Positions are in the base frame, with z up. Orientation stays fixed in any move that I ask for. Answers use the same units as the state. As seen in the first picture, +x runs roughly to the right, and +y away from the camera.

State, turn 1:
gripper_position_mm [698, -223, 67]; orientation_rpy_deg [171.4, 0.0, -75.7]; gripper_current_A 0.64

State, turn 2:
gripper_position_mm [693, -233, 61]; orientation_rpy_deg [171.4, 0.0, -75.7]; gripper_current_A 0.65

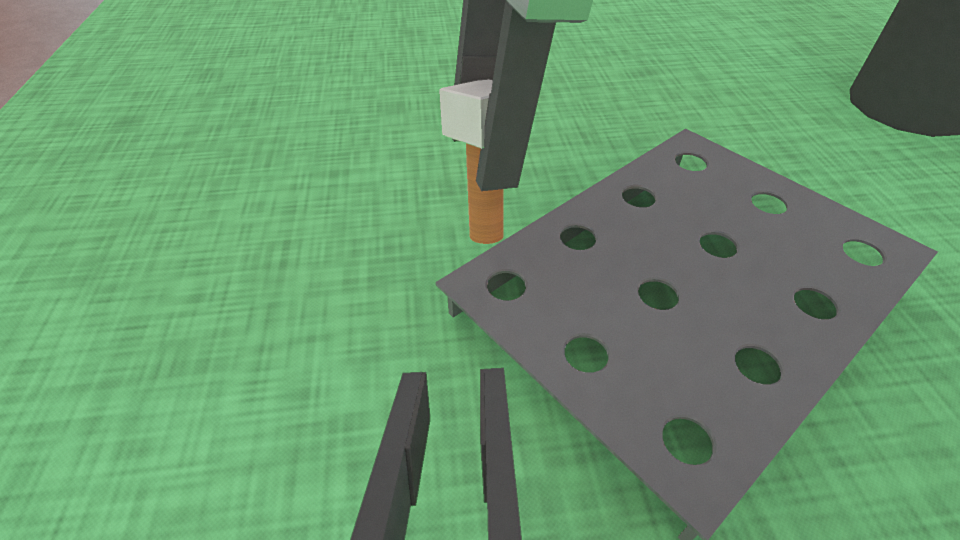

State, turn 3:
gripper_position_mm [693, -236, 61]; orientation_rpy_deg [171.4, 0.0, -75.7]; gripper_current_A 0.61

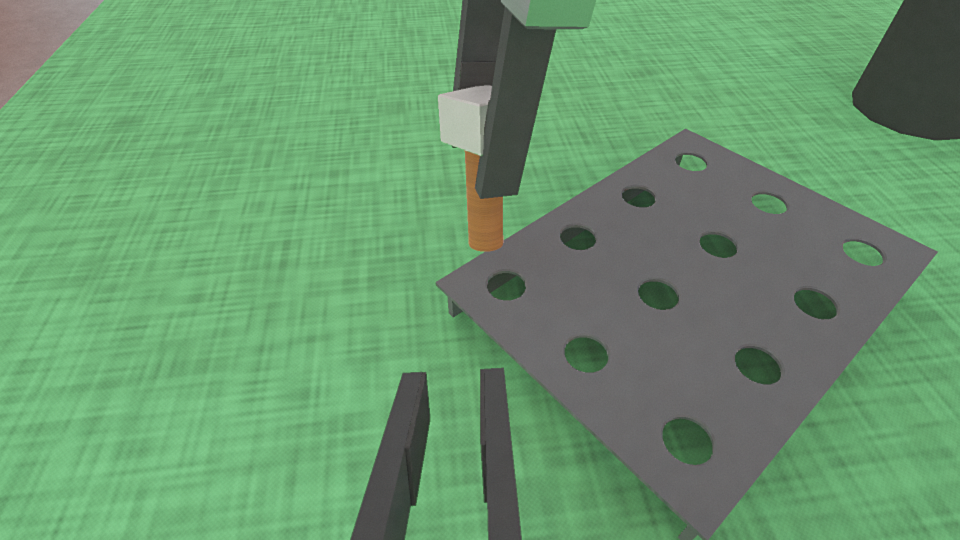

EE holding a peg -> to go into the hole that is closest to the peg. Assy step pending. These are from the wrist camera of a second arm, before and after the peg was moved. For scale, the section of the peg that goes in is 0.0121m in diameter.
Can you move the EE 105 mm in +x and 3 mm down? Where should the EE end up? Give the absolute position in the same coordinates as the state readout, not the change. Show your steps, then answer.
Now at [693, -236, 61]
Move by [105, 0, -3]
x: 693 + 105 = 798
y: -236 + 0 = -236
z: 61 - 3 = 58
Answer: [798, -236, 58]
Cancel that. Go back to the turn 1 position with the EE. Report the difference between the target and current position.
[5, 13, 6]
